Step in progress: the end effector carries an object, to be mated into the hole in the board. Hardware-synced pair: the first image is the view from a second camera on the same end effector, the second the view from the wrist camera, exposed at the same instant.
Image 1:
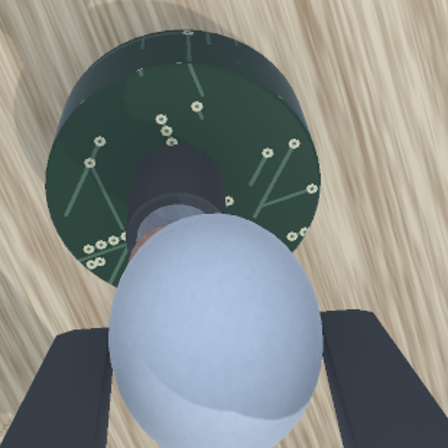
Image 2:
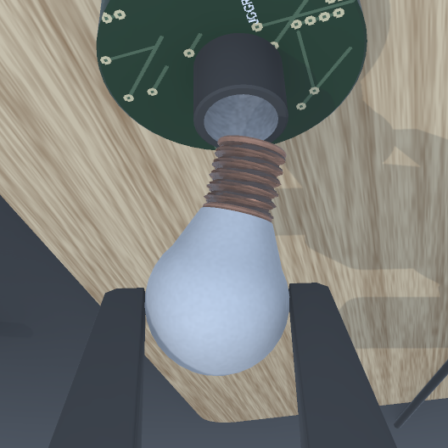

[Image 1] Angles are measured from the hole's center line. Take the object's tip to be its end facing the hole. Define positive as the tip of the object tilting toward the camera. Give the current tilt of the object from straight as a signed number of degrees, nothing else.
-29
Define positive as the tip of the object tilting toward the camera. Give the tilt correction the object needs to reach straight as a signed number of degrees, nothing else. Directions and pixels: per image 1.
29
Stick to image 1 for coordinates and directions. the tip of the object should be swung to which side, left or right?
right
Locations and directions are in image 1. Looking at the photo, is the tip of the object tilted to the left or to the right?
To the left.
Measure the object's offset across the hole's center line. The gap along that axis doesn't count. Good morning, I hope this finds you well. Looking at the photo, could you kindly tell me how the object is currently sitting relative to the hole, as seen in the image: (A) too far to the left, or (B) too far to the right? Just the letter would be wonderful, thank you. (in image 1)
A
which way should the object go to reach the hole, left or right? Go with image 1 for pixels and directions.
right
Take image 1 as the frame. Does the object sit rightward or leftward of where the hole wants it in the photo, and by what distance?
Leftward, 1.6 mm
